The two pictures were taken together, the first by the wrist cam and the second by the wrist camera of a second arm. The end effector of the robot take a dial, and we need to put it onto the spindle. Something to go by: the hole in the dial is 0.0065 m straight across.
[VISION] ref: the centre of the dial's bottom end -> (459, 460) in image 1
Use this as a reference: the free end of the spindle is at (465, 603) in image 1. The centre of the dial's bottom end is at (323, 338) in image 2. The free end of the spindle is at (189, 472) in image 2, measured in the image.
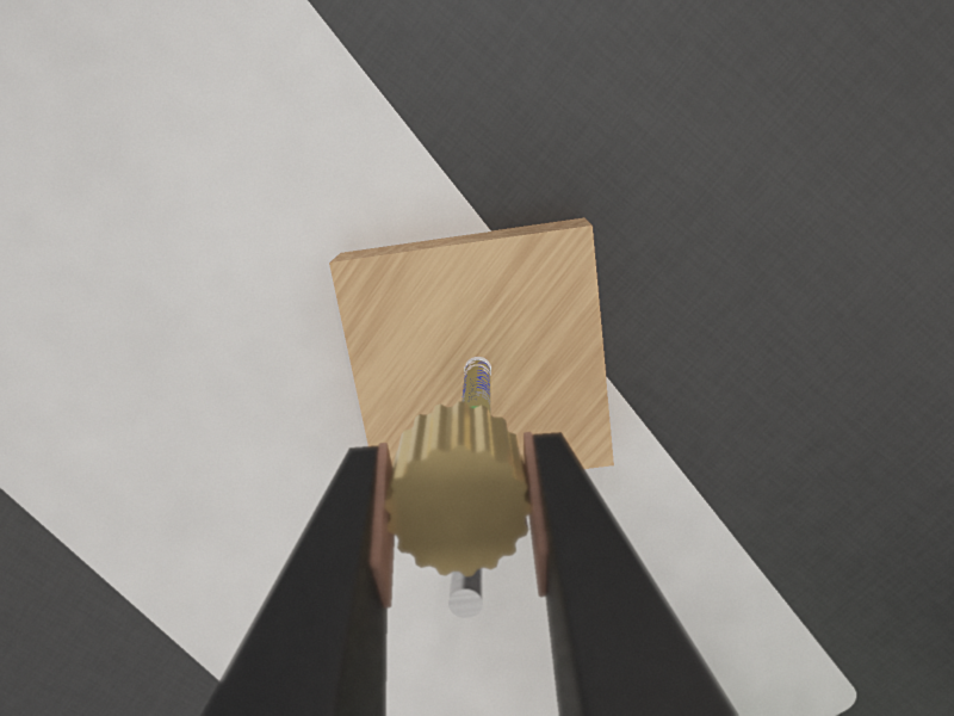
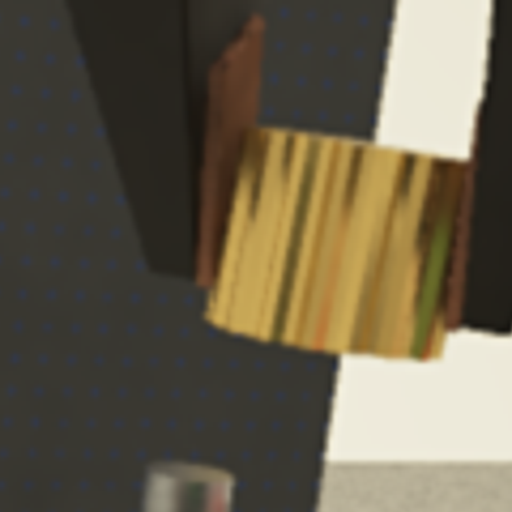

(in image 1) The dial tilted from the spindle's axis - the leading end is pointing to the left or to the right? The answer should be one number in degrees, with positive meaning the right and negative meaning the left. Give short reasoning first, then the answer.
Leading end at (459, 460)
10 mm back along its center line: (458, 491)
If it were straight, that would be at (456, 493)
The difference has a component of 2.5 px to the right
At about 7.03 px/mm, that's 2.5 / 7.03 = 0.4 mm
Its rear end leans asin(0.4 / 10) = 2° that way, so its leading end points to the left
Answer: -2
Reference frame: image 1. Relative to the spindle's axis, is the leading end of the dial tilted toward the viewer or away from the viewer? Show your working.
If it were straight, the dial would be seen about 27° from end-on
It's seen about 25° from end-on
Its rear end leans 27 - 25 = 2° toward the viewer, so its leading end points away from the viewer
Answer: Away
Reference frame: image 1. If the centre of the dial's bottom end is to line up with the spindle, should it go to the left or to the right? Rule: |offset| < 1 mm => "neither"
Right
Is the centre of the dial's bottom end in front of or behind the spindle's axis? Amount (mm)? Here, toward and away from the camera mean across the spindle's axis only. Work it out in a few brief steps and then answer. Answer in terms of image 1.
Image 1: leading end at (459, 460), spindle at (465, 603)
Image 2: leading end at (323, 338), spindle at (189, 472)
Let g be the gap along the axis, d the offset away from image 1's camera, and s the offset to the right in image 1
s ≈ -2.7 mm
In image 1 it looks -20.9 mm out along the axis: 0.62 g + 0.79 d + 0.01 s = -20.9
In image 2 it looks 12.5 mm out along the axis: 0.98 g - 0.18 d - 0.07 s = 12.5
Solving: g = 6.7 mm, d = -31.7 mm
Answer: In front, 31.7 mm
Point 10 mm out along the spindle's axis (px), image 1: (463, 643)
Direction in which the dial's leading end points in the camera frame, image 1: [-0.02, -0.29, 0.96]
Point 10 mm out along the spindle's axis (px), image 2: (208, 334)
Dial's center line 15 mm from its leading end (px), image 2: (360, 157)
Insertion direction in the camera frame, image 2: [-0.09, 0.96, 0.27]
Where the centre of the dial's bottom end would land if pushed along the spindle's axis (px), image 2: (311, 418)
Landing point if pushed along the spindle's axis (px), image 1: (460, 441)
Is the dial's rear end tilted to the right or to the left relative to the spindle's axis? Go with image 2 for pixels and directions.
Right
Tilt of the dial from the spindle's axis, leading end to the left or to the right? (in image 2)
Left
